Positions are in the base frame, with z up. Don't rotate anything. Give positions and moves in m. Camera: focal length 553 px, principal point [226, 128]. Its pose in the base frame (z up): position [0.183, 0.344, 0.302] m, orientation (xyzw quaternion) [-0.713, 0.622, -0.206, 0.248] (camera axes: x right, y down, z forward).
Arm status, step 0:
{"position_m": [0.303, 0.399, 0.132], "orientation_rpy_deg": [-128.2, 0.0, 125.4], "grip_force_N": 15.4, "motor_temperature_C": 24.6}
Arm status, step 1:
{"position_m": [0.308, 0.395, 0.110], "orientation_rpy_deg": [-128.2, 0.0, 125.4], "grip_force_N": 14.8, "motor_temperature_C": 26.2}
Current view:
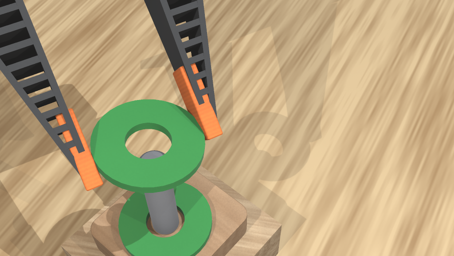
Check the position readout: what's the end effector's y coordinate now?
0.395
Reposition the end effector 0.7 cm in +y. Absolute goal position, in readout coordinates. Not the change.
[0.308, 0.402, 0.110]
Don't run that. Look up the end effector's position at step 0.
[0.303, 0.399, 0.132]
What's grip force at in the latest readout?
14.8 N
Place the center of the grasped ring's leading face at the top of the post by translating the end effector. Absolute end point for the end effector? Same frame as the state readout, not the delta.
[0.306, 0.394, 0.102]
